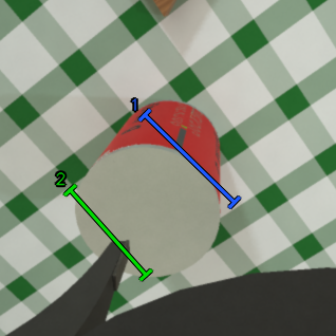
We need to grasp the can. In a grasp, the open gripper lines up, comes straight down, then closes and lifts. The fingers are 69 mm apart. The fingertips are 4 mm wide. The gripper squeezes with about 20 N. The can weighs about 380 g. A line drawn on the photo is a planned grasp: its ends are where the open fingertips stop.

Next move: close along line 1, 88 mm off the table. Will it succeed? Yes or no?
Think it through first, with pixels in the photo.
Open fingertips: (144, 115) and (234, 202)
Way in: clear.
The fingers overlap it by 22 mm from their tips.
They meet a corner or a slope.
That's too steep for friction to hold.
Answer: No
